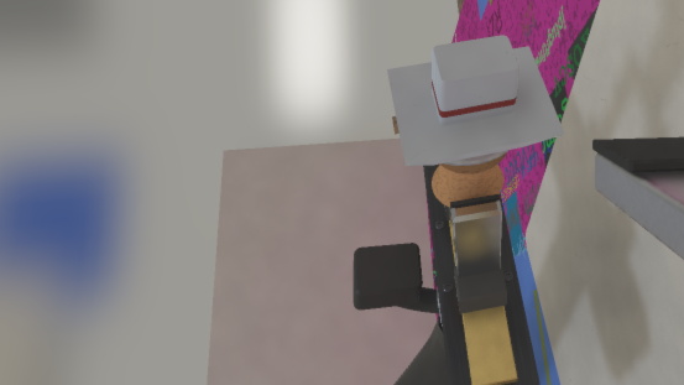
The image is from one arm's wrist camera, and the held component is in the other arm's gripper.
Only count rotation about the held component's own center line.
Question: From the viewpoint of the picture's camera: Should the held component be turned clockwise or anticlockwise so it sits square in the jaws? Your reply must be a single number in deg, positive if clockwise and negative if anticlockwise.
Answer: 4.7
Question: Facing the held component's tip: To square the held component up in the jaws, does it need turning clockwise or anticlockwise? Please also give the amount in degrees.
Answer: clockwise, 4.7°
